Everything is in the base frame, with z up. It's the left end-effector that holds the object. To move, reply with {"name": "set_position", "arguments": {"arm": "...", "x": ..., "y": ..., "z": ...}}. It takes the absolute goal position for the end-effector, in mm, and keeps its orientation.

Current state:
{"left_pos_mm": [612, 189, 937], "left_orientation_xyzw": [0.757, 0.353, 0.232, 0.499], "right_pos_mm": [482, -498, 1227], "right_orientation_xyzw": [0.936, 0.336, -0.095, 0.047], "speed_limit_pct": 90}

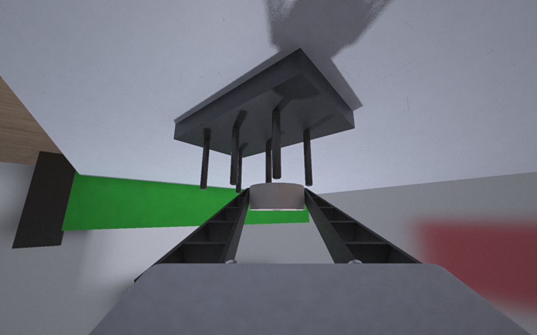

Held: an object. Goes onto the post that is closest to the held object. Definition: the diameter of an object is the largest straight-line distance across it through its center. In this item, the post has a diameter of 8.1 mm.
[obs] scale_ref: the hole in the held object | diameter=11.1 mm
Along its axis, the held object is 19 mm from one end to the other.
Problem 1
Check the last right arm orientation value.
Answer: [0.936, 0.336, -0.095, 0.047]
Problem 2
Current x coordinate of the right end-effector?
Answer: 482
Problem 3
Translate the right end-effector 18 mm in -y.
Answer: {"name": "set_position", "arguments": {"arm": "right", "x": 482, "y": -516, "z": 1227}}
